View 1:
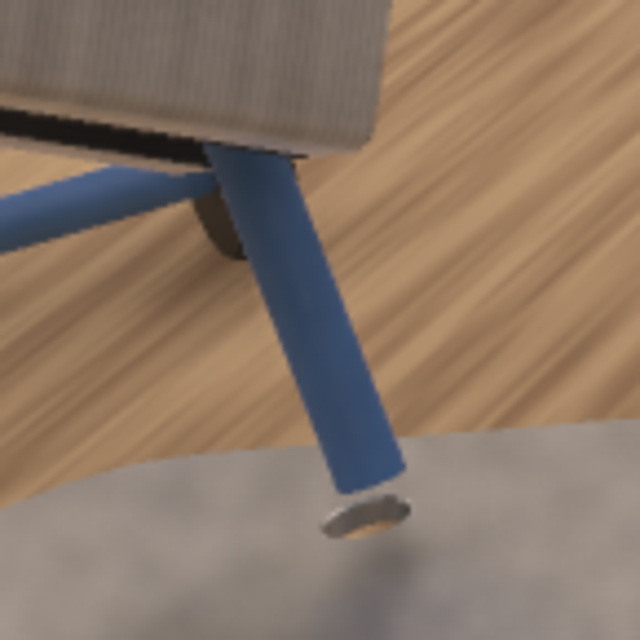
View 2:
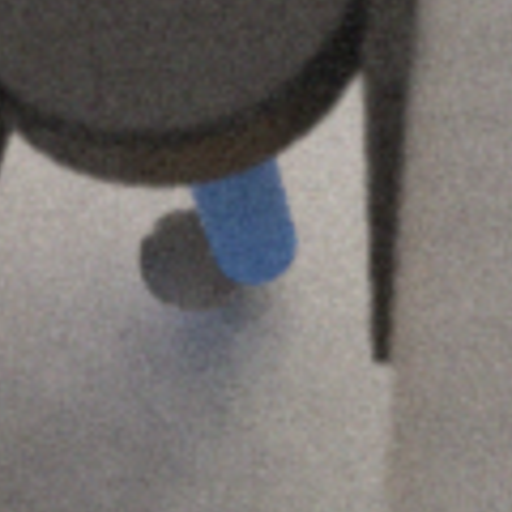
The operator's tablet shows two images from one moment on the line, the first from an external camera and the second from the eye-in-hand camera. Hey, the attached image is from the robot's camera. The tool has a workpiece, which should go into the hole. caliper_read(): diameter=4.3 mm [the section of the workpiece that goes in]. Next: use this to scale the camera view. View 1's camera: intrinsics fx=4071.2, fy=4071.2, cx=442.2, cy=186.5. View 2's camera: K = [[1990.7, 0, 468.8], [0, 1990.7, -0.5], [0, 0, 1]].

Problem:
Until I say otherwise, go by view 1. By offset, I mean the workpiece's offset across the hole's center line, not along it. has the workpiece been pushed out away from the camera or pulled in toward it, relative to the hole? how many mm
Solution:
pulled in toward the camera, 2.7 mm

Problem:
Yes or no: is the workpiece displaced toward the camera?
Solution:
Yes

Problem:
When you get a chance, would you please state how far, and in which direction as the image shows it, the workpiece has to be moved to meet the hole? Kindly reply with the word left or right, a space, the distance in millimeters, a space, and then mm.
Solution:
left 0.9 mm

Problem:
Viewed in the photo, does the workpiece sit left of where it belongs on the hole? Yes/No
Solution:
No

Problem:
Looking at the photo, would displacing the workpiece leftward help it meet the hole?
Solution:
Yes

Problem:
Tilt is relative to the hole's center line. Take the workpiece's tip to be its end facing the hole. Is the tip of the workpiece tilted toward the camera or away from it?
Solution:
toward

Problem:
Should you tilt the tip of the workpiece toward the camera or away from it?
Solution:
away

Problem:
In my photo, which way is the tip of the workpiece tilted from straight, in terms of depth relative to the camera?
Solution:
Toward the camera

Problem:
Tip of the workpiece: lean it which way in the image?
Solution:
Left

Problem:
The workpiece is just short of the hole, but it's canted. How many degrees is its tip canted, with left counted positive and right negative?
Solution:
-5°
